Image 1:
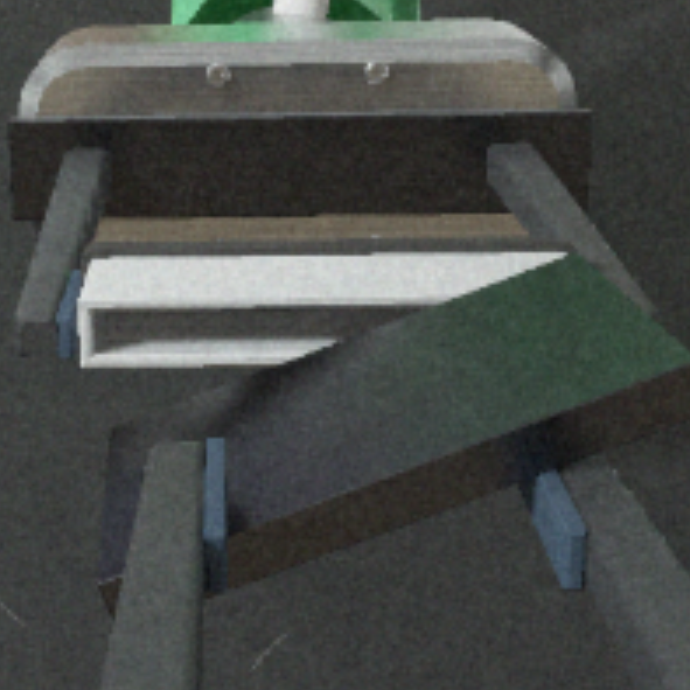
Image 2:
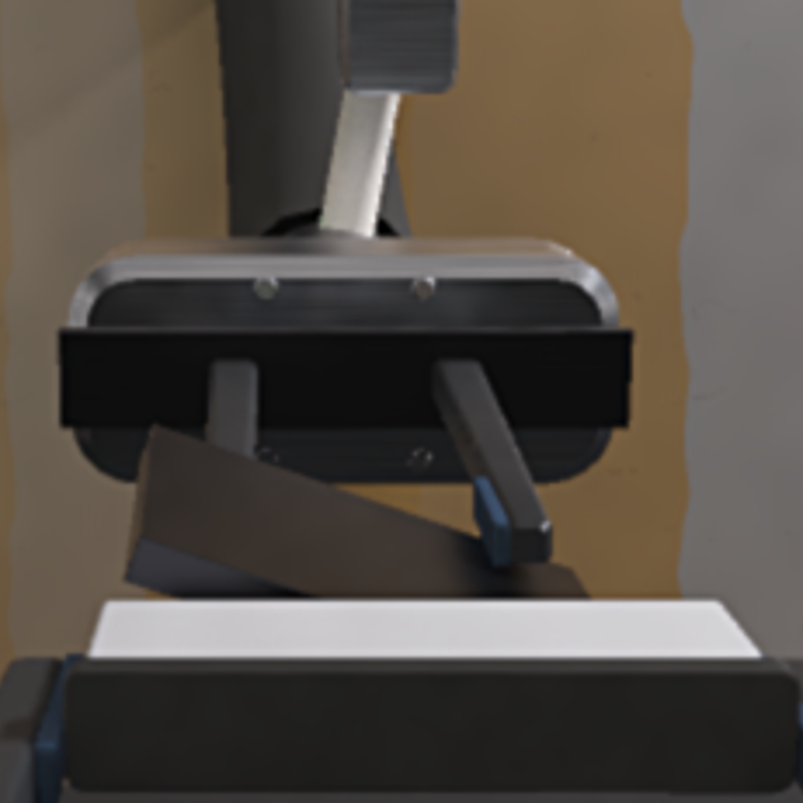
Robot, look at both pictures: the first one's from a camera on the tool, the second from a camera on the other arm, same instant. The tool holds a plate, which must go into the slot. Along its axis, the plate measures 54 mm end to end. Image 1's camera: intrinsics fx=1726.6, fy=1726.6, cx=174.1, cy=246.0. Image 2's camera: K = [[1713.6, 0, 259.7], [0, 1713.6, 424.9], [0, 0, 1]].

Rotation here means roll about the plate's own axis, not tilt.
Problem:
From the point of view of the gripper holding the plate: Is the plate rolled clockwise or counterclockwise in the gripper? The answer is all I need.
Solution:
Counterclockwise
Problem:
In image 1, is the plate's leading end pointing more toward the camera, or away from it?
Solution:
Away
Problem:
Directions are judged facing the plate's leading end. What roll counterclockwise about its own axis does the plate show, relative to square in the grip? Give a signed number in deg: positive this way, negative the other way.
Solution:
-20
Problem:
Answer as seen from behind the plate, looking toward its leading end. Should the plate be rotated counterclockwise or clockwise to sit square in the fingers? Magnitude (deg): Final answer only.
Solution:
Clockwise, 20°
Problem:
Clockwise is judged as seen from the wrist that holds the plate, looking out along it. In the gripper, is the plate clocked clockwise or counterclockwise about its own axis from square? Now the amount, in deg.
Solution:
Counterclockwise, 20°
